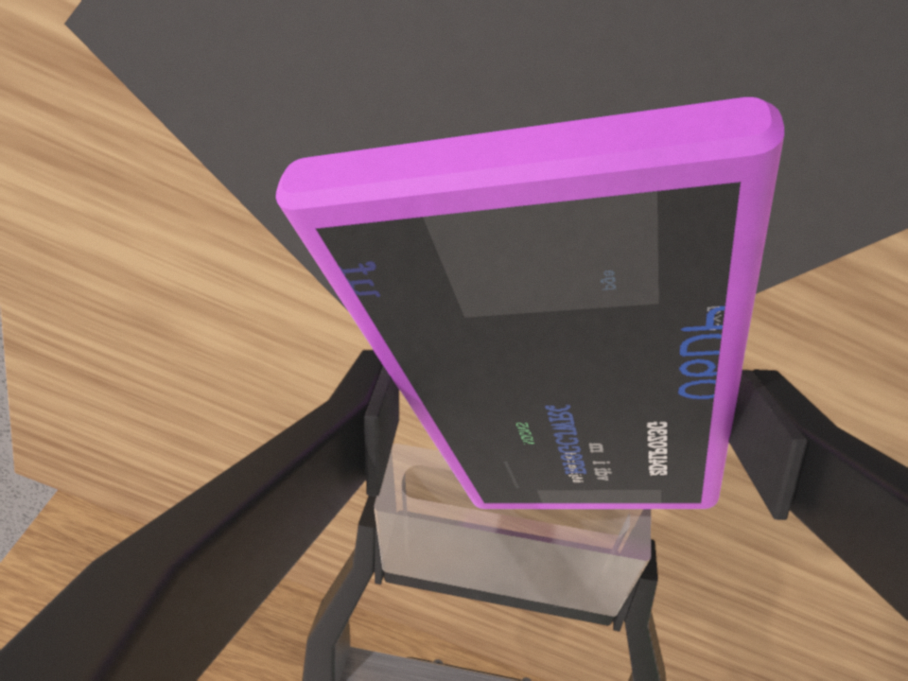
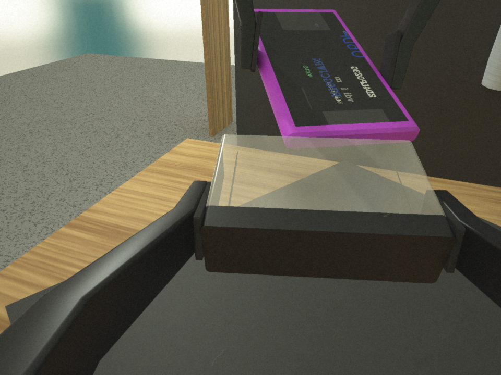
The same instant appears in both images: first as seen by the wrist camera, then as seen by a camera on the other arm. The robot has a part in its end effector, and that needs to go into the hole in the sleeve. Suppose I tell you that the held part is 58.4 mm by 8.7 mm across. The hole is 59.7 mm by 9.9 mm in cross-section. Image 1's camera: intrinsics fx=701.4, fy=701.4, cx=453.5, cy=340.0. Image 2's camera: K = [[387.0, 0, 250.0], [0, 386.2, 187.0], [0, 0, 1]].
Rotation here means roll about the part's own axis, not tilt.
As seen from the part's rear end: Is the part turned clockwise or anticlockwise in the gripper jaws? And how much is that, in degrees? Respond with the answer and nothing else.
1 degree clockwise
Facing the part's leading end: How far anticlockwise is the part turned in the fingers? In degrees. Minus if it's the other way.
1
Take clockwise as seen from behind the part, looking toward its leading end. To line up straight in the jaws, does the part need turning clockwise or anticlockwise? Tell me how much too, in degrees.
1 degree anticlockwise
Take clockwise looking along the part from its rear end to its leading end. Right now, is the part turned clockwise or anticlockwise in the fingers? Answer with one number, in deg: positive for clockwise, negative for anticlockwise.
1
